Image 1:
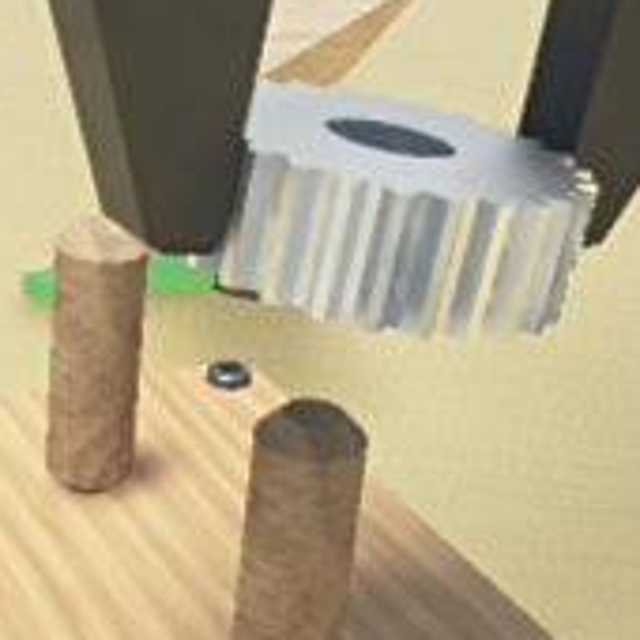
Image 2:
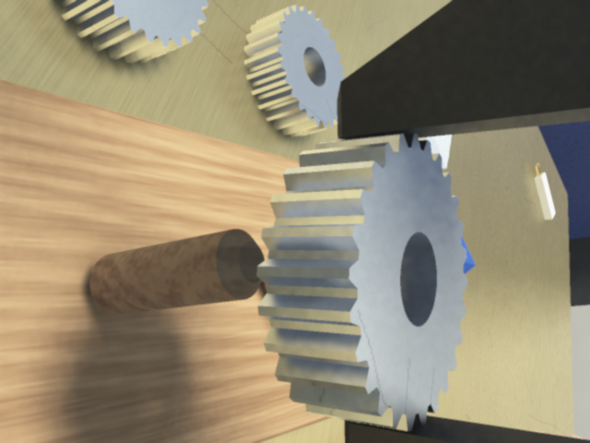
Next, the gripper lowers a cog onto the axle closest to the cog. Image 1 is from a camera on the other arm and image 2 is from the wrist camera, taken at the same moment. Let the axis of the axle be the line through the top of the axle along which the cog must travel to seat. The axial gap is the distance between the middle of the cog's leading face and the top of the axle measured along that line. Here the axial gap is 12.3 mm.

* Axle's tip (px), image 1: (313, 412)
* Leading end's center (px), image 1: (360, 263)
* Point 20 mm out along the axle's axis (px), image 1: (341, 177)
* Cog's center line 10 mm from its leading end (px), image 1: (389, 141)
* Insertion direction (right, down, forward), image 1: [-0.07, 0.89, 0.46]
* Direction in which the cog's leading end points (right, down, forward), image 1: [-0.18, 0.91, 0.38]
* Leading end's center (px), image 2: (338, 276)
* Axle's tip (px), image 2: (252, 262)
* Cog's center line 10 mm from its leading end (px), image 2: (417, 279)
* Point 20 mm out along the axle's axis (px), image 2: (390, 239)
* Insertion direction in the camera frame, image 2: [-0.81, 0.16, 0.56]
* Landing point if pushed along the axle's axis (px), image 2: (258, 287)
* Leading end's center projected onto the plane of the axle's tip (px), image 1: (343, 402)

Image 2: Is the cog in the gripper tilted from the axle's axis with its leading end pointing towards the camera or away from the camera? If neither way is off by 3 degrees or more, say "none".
none

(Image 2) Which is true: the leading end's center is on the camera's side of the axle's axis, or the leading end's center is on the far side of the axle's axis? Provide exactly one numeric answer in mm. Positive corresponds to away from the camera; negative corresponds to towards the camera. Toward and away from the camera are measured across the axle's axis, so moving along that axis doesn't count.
0

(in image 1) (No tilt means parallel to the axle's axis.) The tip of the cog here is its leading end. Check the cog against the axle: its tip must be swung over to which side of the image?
Right

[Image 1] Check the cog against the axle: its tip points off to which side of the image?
Left
